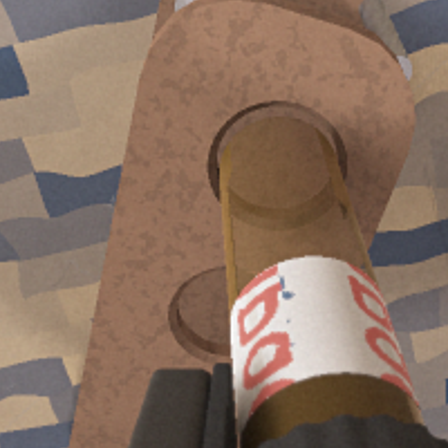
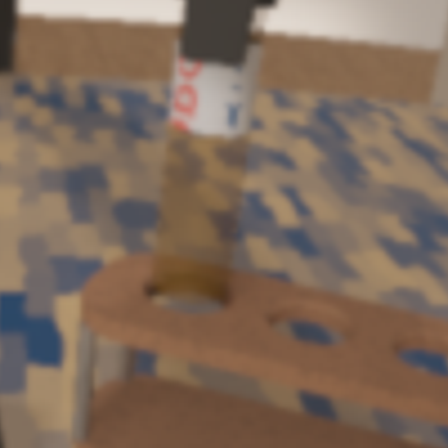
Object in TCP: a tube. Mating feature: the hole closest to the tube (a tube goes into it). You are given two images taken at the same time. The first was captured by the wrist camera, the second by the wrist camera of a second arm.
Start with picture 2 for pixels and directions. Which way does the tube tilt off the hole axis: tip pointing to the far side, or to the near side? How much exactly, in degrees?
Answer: 3 deg to the near side

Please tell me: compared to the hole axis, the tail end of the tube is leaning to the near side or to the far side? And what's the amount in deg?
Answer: 3 deg to the far side

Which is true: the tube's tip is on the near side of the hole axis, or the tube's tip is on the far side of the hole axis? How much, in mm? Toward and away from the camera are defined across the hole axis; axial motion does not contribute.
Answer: 0.0 mm
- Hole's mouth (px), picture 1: (277, 169)
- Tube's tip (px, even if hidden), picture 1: (278, 170)
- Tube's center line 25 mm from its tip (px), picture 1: (293, 247)
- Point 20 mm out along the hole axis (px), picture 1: (282, 228)
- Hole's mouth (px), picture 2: (189, 292)
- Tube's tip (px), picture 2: (189, 289)
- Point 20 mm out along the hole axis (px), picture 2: (198, 220)
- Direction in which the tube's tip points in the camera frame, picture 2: [-0.12, 0.89, 0.44]
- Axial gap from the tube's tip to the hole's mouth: 0.6 mm
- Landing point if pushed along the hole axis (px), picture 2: (189, 292)
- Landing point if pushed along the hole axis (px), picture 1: (277, 169)
